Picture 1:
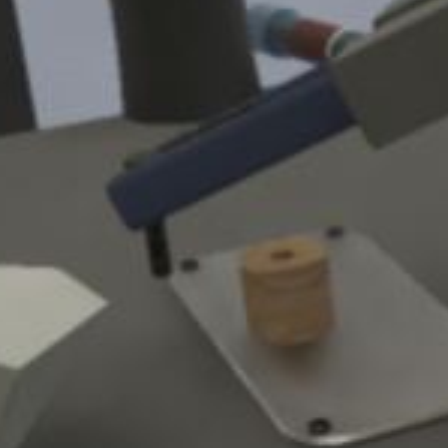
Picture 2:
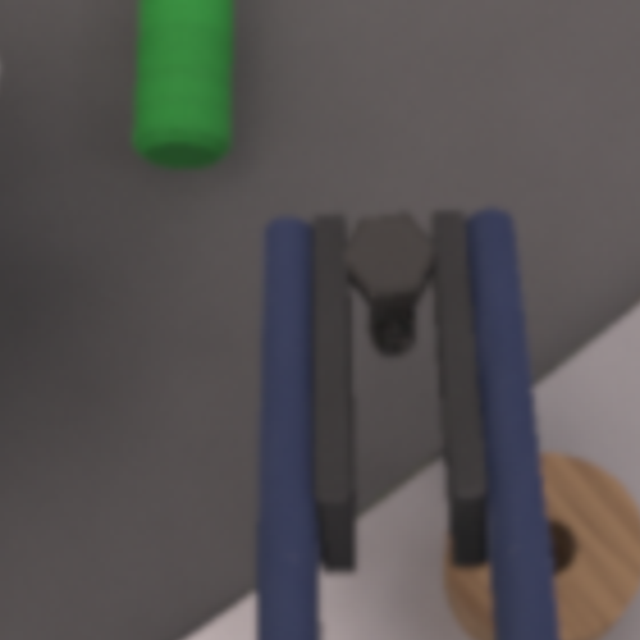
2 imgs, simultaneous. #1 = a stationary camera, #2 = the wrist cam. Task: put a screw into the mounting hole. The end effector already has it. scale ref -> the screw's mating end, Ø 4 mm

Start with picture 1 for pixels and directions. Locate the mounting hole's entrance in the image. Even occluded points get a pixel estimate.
(282, 255)
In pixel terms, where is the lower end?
(162, 274)
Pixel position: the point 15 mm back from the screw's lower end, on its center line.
(149, 197)
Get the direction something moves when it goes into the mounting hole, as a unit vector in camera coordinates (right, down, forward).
[0.07, 0.93, 0.36]
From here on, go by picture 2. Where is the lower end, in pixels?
(392, 336)
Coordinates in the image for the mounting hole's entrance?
(547, 547)
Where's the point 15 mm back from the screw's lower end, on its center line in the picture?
(390, 283)
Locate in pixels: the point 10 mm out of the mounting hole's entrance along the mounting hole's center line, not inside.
(555, 526)
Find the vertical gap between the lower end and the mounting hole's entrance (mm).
1
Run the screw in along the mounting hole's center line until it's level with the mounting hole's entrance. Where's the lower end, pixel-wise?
(392, 339)
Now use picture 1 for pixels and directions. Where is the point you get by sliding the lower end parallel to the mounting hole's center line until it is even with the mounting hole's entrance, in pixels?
(163, 280)
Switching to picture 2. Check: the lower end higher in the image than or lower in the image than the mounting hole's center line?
Higher
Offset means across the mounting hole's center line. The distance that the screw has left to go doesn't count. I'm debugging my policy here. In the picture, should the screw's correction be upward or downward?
Downward
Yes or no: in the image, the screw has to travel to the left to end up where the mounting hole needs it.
No
